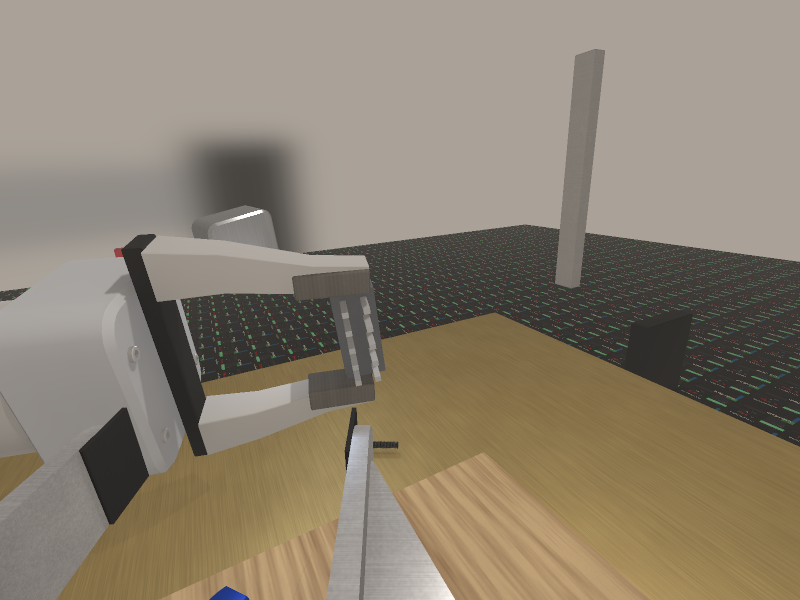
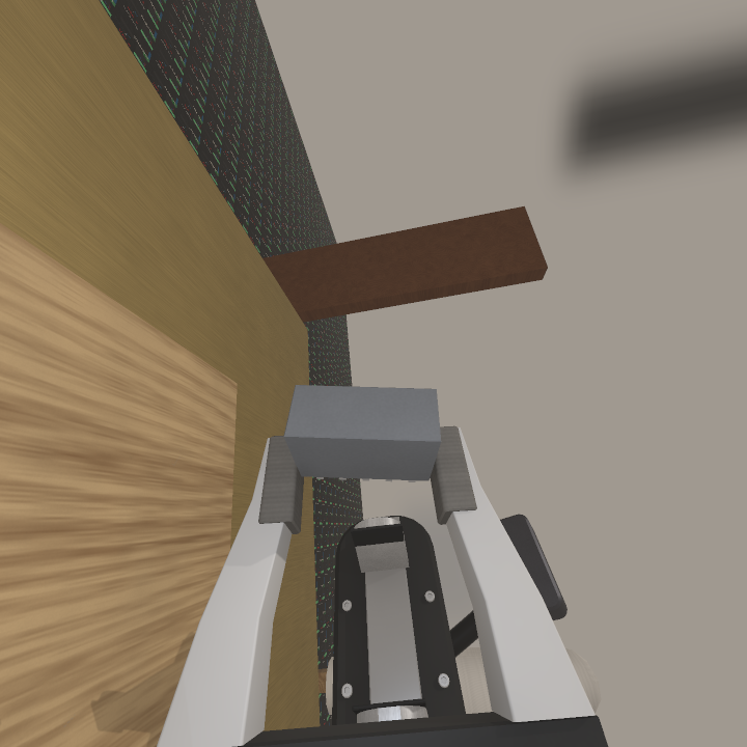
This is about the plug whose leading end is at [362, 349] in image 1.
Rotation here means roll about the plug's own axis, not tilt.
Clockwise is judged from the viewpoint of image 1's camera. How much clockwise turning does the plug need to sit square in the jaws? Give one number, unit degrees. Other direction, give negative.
6
